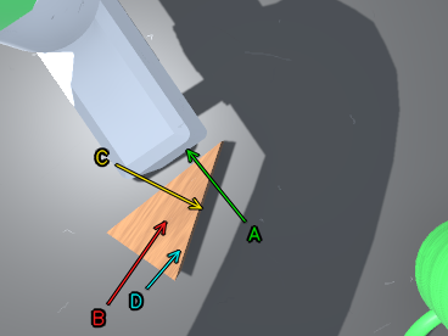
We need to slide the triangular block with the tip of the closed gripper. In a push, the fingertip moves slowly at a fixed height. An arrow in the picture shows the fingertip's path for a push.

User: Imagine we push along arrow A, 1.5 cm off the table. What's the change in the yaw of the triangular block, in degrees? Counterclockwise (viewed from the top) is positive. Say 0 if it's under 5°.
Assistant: 30
